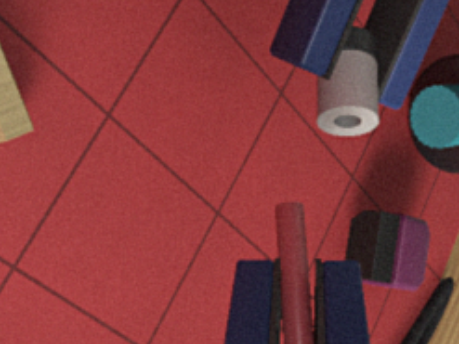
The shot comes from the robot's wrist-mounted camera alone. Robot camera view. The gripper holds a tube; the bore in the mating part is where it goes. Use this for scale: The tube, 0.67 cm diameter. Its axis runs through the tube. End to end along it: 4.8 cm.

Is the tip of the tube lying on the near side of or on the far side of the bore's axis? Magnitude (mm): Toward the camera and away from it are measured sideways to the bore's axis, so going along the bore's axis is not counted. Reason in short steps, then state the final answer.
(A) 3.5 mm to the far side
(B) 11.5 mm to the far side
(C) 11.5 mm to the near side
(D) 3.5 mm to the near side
Leading end at (289, 206), bore at (347, 121)
Gap along the axis ≈ 28.0 mm
Pushed straight in, it lands at (290, 99)
Its miss has a component of 22.8 px to the near side
Scale that way ≈ 1.99 px/mm
Offset = 22.8 / 1.99 = 11.5 mm
Answer: C

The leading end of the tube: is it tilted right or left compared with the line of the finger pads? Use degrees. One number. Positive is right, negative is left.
-5

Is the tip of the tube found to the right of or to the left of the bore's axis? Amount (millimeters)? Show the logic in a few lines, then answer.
Leading end at (289, 206), bore at (347, 121)
Gap along the axis ≈ 28.0 mm
Pushed straight in, it lands at (290, 99)
Its miss has a component of 56.8 px left
Scale that way ≈ 4.02 px/mm
Offset = 56.8 / 4.02 = 14.1 mm
Answer: Left, 14.1 mm

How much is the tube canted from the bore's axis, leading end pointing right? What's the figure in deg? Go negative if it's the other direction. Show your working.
Leading end at (289, 206)
30 mm back along its center line: (298, 335)
If it were straight, that would be at (287, 335)
The difference has a component of 11.1 px right
At about 4.6 px/mm, that's 11.1 / 4.6 = 2.4 mm
Its rear end leans asin(2.4 / 30) = 5° that way, so its leading end points left
Answer: -5

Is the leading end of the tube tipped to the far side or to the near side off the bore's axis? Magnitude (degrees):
Near side, 1 deg
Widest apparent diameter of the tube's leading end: 29 px
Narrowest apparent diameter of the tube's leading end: 10 px
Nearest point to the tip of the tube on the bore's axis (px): (349, 224)
